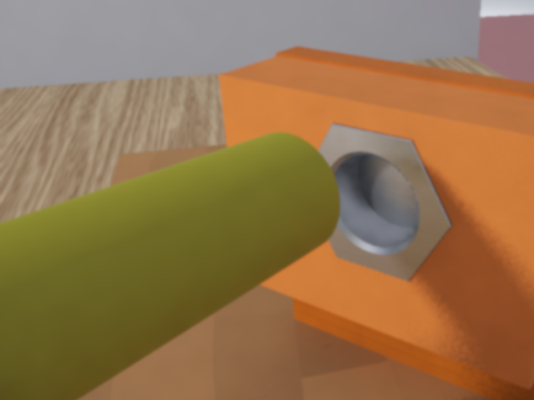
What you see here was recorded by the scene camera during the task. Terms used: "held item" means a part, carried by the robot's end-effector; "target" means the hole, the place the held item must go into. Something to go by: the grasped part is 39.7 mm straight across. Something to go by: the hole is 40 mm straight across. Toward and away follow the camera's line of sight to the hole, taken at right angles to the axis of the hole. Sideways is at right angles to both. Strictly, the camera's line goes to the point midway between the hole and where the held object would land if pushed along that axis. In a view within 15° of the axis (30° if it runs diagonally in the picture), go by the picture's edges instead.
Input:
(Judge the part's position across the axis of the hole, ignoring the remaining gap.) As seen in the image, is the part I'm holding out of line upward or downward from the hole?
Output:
upward
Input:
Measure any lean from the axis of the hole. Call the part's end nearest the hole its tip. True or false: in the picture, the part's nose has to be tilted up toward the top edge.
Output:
True
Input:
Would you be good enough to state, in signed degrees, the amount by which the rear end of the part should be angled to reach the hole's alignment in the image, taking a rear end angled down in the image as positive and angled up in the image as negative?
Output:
+3°
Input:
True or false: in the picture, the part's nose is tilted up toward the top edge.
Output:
False
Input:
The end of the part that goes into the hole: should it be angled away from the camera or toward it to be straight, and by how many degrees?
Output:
Toward the camera, 5°
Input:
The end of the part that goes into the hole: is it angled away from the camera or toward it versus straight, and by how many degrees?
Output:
Away from the camera, 5°
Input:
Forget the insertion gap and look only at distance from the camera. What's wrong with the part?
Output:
Too close to the camera.
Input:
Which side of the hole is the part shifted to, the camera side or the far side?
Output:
The camera side, 14.7 mm.
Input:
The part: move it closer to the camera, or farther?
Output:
Farther
